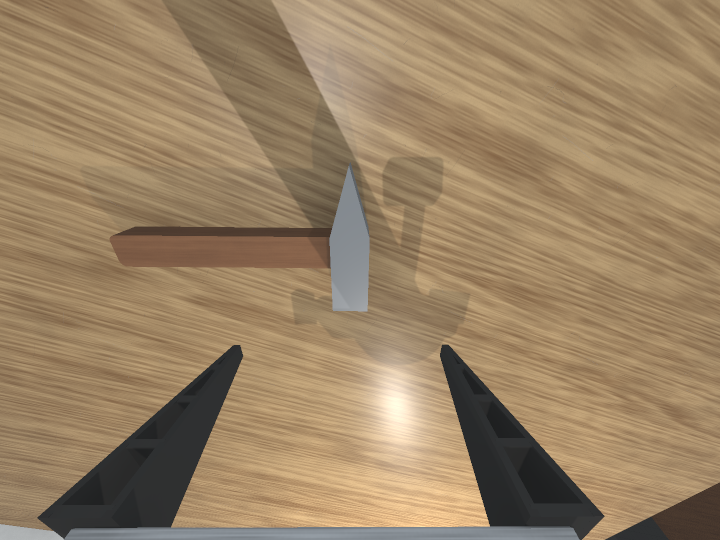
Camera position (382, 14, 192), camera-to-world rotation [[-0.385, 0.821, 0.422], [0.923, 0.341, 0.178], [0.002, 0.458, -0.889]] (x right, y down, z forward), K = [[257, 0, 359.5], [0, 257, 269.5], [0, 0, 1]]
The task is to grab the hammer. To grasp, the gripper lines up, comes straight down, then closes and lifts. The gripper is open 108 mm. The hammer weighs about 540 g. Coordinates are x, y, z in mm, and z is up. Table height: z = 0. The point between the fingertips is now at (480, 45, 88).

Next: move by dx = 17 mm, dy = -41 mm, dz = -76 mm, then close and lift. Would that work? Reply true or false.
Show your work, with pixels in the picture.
Open fingertips: (225, 281) and (359, 281)
Their height above the table: 12 mm
Way in: a finger hits the hammer at (363, 286).
Answer: false

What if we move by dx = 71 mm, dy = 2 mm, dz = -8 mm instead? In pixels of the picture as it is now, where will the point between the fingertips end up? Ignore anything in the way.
(307, 413)

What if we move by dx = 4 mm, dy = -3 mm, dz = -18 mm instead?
(335, 331)

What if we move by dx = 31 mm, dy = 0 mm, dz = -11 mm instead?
(324, 372)

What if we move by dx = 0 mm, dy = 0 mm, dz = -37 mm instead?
(344, 310)
